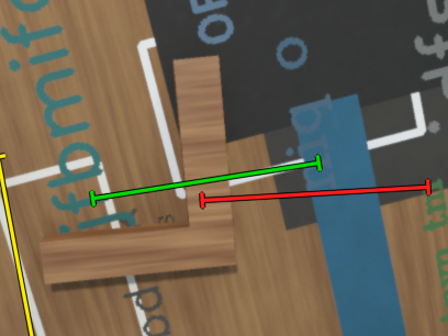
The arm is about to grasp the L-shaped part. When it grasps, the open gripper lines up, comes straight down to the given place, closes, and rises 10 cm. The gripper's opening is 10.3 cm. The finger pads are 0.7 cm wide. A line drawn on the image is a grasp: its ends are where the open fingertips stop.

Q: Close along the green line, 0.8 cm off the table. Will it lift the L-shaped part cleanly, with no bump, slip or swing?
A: Yes.
